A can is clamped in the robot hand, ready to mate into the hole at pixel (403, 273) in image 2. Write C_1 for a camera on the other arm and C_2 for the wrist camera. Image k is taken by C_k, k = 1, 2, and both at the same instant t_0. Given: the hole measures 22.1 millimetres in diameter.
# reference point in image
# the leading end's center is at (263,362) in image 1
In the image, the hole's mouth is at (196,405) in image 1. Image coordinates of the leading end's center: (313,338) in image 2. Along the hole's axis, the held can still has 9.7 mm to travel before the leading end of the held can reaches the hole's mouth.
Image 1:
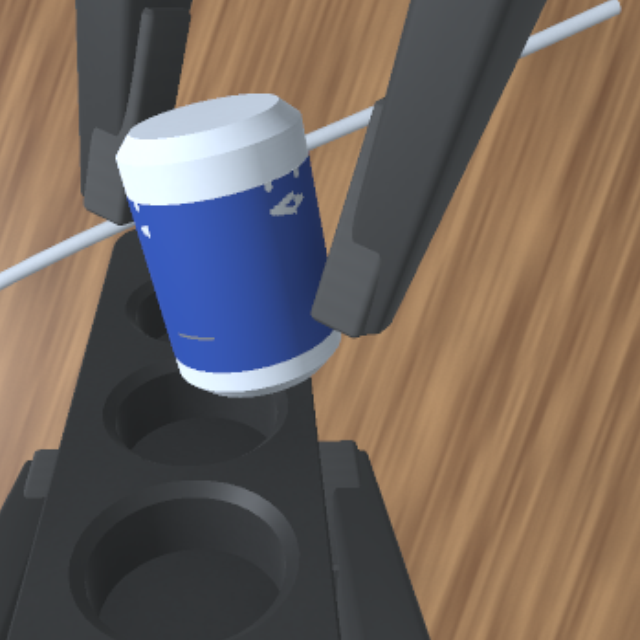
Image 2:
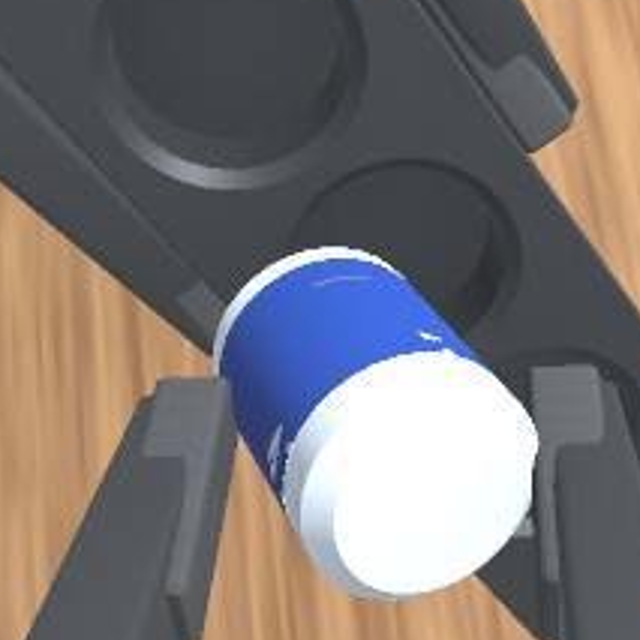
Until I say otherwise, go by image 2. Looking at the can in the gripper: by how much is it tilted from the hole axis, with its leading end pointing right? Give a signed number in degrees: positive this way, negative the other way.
-12.4

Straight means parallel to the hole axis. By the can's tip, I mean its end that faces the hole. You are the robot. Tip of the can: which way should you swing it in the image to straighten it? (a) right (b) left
a

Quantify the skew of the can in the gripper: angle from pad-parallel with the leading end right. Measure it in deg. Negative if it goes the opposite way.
-23.7
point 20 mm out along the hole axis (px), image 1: (184,272)
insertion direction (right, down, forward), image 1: [0.01, 0.79, 0.62]
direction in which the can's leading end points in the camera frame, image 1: [0.20, 0.83, 0.52]
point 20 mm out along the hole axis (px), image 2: (438,368)
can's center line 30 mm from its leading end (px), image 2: (434,504)
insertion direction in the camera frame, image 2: [-0.24, -0.44, 0.86]
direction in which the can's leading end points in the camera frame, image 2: [-0.45, -0.40, 0.80]
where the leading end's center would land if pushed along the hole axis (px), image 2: (304,293)
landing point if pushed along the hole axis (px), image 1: (264,424)

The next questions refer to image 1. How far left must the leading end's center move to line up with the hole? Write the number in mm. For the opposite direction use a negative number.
9.0

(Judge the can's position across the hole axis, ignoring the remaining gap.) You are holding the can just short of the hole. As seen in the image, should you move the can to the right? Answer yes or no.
No
